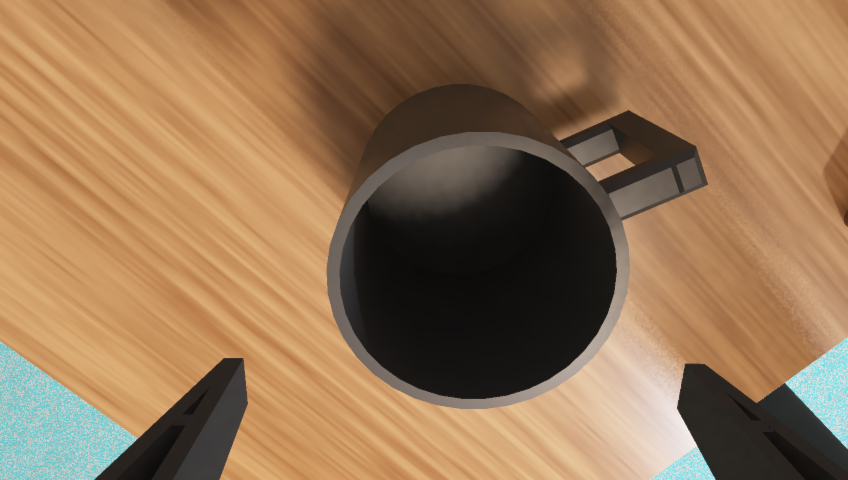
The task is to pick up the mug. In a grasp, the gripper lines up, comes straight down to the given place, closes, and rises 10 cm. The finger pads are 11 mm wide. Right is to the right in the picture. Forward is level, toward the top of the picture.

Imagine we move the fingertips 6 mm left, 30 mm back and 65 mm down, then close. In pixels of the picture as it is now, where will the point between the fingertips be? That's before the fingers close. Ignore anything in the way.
[429, 350]

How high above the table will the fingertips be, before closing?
75 mm

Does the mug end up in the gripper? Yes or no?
No

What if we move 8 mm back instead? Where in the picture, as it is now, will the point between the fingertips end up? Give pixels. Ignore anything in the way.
[464, 416]
